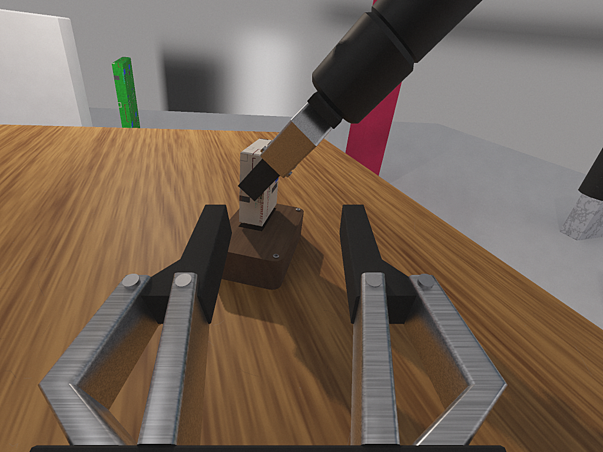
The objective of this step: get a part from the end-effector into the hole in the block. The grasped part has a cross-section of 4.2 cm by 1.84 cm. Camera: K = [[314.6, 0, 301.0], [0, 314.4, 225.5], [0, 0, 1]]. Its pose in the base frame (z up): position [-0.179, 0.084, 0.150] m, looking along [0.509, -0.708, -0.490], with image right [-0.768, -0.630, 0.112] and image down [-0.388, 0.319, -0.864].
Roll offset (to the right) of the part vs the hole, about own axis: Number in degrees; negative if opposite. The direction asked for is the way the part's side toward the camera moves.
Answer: 0
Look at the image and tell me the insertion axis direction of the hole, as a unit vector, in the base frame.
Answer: [0.00, 0.00, -1.00]
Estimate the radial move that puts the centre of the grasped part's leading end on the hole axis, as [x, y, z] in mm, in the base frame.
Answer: [0.1, 0.1, 0.0]
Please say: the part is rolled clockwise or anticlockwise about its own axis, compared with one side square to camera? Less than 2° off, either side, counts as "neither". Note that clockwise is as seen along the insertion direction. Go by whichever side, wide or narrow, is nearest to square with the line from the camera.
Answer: clockwise
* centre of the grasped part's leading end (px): [258, 213]
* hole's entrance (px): [258, 216]
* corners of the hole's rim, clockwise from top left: [255, 204], [276, 208], [261, 231], [238, 226]
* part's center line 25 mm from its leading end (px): [260, 184]
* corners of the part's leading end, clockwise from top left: [256, 201], [275, 205], [261, 226], [240, 222]
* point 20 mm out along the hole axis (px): [259, 194]
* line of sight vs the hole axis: 62°
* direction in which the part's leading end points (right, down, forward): [-0.11, 0.86, 0.49]
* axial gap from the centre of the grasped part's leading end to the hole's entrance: 3.4 mm
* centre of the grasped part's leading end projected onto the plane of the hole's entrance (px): [258, 216]
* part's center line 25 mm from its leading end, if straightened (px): [260, 184]
